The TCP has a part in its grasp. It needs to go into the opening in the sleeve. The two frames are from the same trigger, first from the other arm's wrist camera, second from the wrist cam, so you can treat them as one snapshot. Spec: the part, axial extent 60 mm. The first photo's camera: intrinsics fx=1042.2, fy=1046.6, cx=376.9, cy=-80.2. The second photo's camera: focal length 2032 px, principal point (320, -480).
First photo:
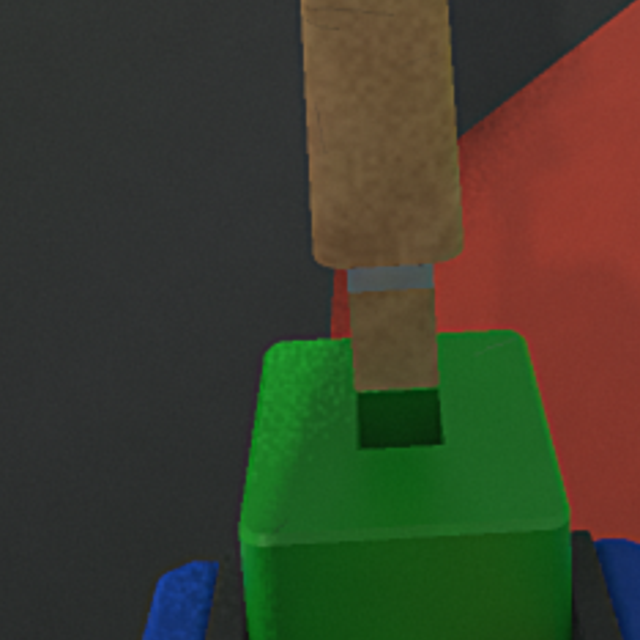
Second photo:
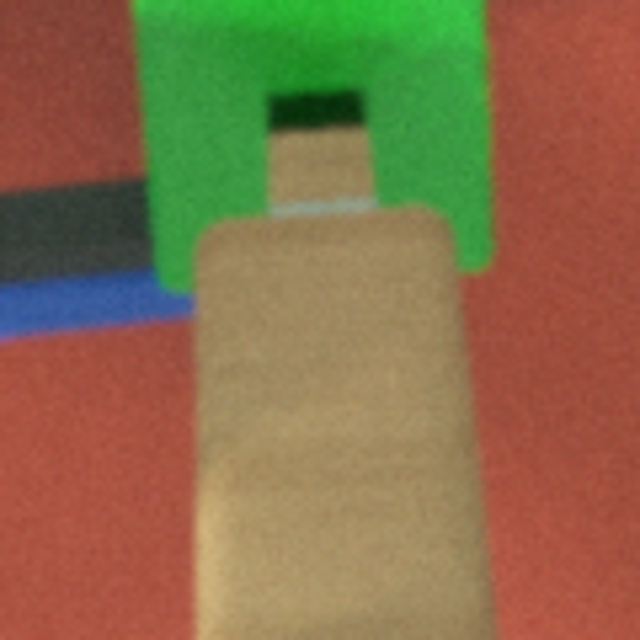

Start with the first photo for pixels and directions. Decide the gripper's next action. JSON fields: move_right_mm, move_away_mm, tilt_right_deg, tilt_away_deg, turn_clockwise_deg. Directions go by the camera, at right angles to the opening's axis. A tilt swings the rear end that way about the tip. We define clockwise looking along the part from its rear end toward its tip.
{"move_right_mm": 0.0, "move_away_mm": 0.0, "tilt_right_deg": 0, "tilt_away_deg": 0, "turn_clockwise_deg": 0}
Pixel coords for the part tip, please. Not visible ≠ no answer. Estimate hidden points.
(395, 364)
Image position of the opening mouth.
(399, 418)
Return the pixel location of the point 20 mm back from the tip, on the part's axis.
(377, 55)
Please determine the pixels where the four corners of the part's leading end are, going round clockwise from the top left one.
(355, 342), (433, 337), (439, 387), (355, 392)
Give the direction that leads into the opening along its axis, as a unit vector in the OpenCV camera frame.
[0.05, 0.98, 0.20]
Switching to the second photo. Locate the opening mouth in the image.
(318, 135)
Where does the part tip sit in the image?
(320, 174)
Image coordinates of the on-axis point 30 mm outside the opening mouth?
(345, 548)
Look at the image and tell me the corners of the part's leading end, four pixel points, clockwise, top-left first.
(268, 133), (367, 126), (372, 214), (274, 221)
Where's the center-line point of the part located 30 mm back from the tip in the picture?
(347, 619)
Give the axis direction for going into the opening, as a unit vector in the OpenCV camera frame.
[-0.04, -0.24, 0.97]
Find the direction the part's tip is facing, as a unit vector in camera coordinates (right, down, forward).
[-0.03, -0.23, 0.97]
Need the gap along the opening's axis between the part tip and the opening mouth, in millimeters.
3.8 mm
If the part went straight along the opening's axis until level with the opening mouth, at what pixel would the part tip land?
(318, 134)
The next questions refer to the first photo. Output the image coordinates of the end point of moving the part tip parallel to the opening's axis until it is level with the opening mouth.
(398, 418)
